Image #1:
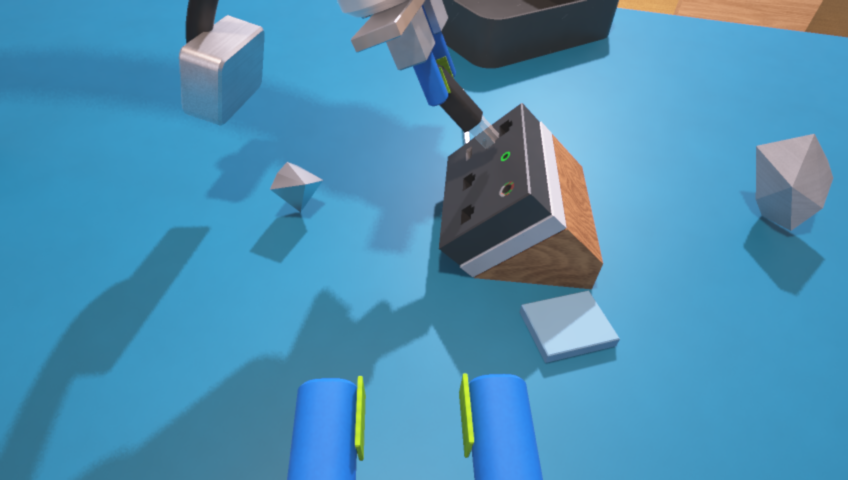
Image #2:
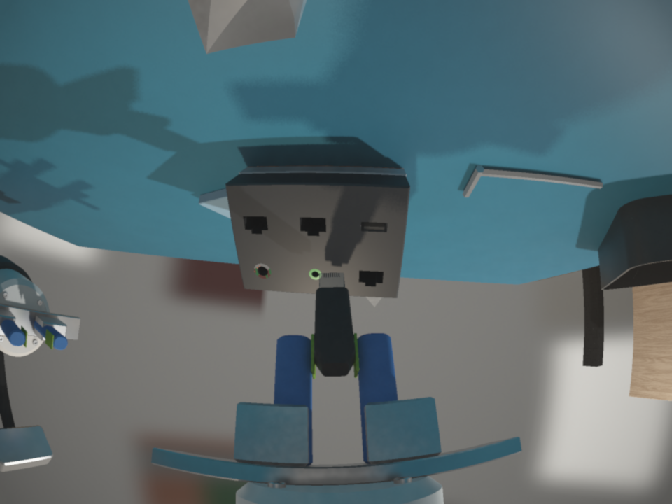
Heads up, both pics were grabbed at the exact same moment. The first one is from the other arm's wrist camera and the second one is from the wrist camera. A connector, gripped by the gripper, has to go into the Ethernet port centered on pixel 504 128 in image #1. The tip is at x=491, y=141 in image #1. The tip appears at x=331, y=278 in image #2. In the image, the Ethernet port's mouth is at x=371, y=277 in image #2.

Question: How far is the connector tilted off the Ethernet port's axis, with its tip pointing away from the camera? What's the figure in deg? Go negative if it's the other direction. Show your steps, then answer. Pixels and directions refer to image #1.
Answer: Tip at x=491, y=141
30 mm back along its center line: x=456, y=103
If it were straight, that would be at x=456, y=106
The difference has a component of 2.4 px farther from the camera
At about 0.64 px/mm, that's 2.4 / 0.64 = 3.8 mm
Its back end leans asin(3.8 / 30) = 7° that way, so its tip points closer to the camera
Answer: -7
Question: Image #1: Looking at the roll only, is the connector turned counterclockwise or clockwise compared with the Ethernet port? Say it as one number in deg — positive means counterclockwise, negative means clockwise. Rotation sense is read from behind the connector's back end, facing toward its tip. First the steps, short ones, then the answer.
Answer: Across its tip, its midline runs from x=485, y=145 to x=497, y=137
Matched to the Ethernet port, that would run from x=485, y=145 to x=497, y=137
So it's rolled about 0°
Answer: 0
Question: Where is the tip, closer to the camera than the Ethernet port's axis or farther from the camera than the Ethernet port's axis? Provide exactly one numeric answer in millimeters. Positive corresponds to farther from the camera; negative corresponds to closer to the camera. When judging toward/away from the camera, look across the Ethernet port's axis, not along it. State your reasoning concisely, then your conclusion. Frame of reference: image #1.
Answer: Image #1: tip at x=491, y=141, Ethernet port at x=504, y=128
Image #2: tip at x=331, y=278, Ethernet port at x=371, y=277
Let g be the gap along the axis, d the offset away from image #1's camera, and s the offset to the right in image #1
s ≈ -10.6 mm
In image #1 it looks -0.2 mm out along the axis: 0.9 g + 0.44 d + 0.01 s = -0.2
In image #2 it looks -19.0 mm across the axis (right is positive): 0.95 d + 0.32 s = -19.0
Solving: g = 7.9 mm, d = -16.4 mm
Answer: -16.4
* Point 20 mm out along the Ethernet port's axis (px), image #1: x=482, y=106
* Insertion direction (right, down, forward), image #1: [0.71, 0.55, 0.45]
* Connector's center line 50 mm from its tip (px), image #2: x=334, y=358
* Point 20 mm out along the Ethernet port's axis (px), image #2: x=370, y=302
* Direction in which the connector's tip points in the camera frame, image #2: [-0.03, -0.50, 0.87]
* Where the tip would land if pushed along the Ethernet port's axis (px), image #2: x=333, y=269
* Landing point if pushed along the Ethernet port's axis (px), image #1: x=500, y=150
